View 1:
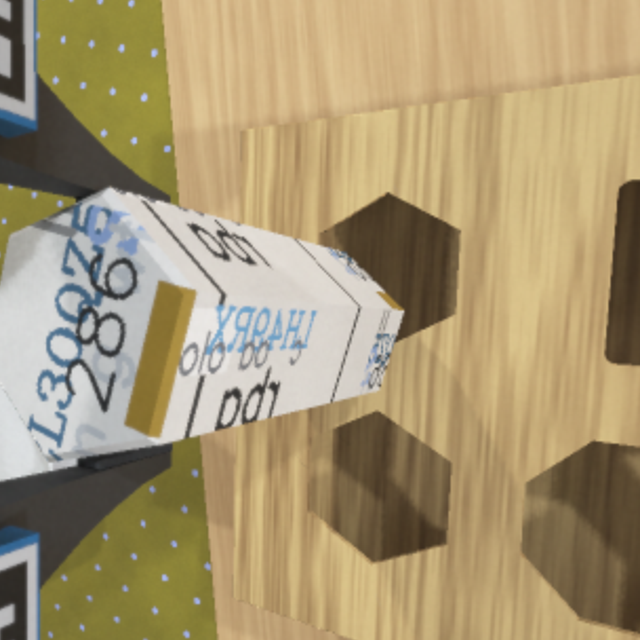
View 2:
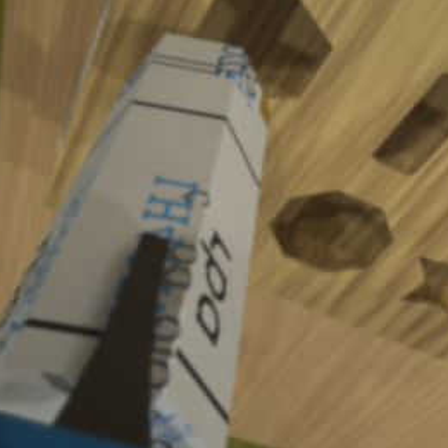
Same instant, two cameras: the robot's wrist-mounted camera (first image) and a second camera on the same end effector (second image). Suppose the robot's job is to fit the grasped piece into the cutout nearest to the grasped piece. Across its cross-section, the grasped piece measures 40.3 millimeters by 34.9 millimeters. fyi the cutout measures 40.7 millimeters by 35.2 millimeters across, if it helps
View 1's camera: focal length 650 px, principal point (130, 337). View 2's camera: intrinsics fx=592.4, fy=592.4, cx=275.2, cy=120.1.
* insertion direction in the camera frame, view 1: [0.61, -0.09, 0.79]
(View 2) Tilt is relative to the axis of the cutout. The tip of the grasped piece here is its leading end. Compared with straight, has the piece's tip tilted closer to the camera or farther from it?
Farther from the camera.
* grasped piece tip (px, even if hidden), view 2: (198, 93)
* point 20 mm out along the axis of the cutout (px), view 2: (251, 89)
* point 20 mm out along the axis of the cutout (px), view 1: (358, 272)
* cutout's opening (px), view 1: (383, 271)
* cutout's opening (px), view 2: (260, 48)
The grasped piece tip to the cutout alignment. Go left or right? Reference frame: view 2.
right
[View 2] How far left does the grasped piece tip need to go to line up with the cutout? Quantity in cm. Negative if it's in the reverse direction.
-1.3
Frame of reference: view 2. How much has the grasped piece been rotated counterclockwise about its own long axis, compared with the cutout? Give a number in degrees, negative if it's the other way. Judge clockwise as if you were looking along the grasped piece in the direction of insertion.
-13.0
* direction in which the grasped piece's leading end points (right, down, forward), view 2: [0.06, -0.57, 0.82]
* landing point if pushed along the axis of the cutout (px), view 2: (206, 70)
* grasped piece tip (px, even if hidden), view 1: (325, 330)
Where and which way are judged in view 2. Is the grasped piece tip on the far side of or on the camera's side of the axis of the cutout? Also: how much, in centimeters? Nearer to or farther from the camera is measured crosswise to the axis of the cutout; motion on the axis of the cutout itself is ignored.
far side, 1.3 cm
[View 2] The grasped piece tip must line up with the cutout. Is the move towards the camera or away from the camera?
towards
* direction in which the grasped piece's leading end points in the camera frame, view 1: [0.60, -0.01, 0.80]
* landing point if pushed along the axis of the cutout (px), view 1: (341, 326)
